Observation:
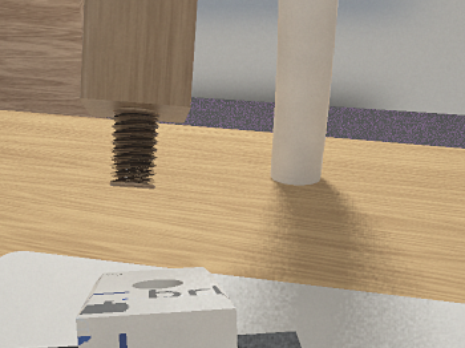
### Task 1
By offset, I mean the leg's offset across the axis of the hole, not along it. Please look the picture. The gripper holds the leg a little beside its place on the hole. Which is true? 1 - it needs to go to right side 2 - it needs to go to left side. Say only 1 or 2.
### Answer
1
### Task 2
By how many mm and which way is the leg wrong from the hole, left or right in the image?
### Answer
4.0 mm left
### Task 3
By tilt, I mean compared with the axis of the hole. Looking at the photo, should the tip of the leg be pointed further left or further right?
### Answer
It should be pointed further right.
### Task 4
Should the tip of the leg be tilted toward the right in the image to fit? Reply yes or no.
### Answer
yes
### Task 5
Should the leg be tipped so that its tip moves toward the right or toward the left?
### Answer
Its tip should move toward the right.
